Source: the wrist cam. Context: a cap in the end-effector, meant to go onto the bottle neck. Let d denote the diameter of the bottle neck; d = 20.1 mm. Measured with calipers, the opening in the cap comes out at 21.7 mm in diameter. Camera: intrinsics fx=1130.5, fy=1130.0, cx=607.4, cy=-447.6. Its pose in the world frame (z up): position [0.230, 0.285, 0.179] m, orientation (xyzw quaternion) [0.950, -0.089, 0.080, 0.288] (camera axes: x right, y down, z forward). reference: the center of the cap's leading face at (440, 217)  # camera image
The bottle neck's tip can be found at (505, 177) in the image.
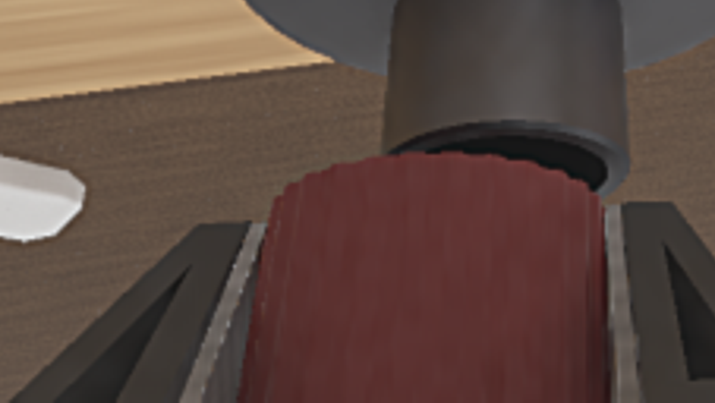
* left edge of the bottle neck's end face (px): (382, 179)
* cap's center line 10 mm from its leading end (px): (428, 369)
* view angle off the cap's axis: 72.1°
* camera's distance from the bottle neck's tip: 10.3 cm
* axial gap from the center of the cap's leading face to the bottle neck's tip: 2.0 mm
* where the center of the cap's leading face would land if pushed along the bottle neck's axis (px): (441, 189)
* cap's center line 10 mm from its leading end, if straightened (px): (431, 369)
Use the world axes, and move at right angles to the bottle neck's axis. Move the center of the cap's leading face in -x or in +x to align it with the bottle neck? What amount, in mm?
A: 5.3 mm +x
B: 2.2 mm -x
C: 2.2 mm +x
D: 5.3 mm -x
A
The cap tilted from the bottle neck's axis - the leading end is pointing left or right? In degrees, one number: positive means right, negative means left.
+1.1
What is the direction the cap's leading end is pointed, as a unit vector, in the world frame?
[0.19, 0.13, -0.97]
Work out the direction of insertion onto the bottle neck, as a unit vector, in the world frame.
[0.17, 0.13, -0.98]
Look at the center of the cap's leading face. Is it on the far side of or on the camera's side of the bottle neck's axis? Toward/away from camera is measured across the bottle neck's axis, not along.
far side
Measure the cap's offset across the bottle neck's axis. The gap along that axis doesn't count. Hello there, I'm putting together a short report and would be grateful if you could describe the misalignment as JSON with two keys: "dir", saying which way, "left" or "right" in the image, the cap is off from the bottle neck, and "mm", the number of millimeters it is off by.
{"dir": "left", "mm": 5.0}
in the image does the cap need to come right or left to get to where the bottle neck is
right
